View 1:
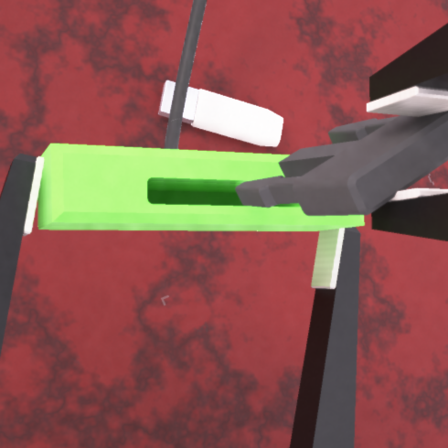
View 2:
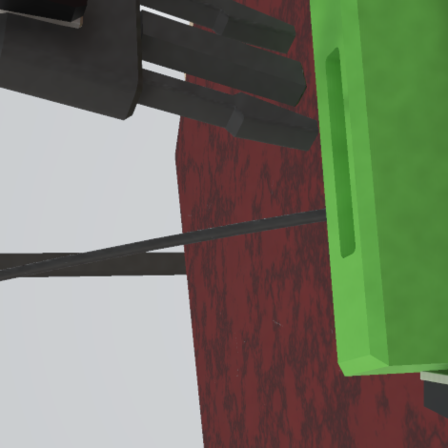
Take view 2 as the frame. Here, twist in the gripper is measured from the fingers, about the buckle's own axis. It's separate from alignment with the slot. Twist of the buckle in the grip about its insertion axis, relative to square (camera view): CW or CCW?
CCW

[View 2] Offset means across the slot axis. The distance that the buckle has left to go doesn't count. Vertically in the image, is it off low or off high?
High

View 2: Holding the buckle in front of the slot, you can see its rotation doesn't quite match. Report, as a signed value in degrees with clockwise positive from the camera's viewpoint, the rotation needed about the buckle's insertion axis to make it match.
+30 degrees

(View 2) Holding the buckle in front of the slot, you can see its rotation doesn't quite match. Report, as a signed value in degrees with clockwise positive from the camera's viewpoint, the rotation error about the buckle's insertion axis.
-30 degrees

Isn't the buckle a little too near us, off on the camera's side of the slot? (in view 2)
No

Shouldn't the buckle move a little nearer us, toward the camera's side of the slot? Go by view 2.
Yes

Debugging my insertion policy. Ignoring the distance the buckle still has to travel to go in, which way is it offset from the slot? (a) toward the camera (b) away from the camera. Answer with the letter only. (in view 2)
b

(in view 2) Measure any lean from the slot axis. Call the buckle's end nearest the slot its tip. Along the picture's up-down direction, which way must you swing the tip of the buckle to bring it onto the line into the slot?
Upward

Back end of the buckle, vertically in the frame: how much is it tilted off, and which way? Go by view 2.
10°, up
